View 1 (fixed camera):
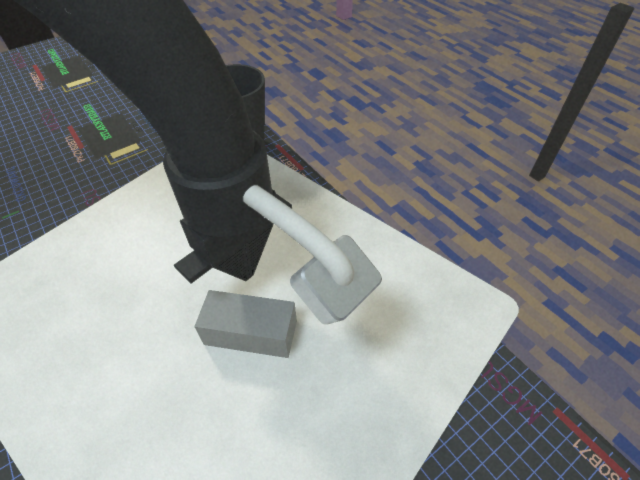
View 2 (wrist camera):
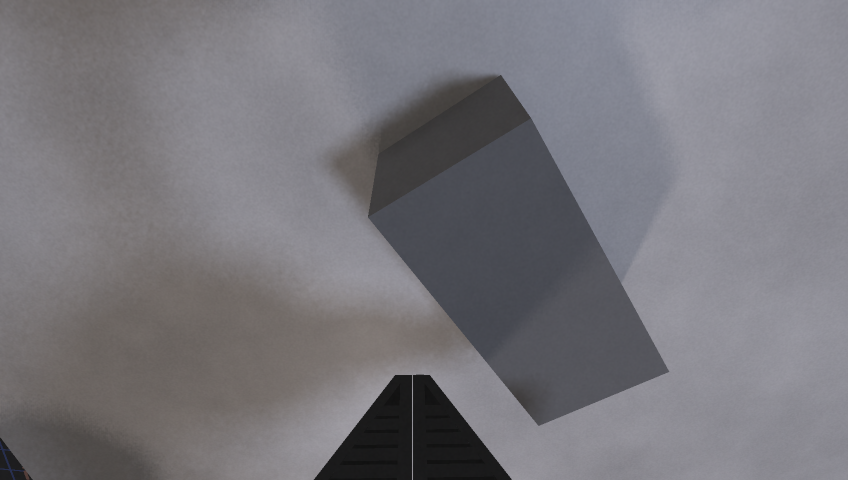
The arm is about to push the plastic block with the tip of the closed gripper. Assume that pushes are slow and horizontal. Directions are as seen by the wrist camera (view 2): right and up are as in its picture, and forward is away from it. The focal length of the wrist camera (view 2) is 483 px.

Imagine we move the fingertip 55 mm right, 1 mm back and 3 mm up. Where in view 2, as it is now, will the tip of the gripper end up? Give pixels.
(623, 371)

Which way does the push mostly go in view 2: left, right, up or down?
right

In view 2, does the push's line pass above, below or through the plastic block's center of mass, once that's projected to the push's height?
Below it

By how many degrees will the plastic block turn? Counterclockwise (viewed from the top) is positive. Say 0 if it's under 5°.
34
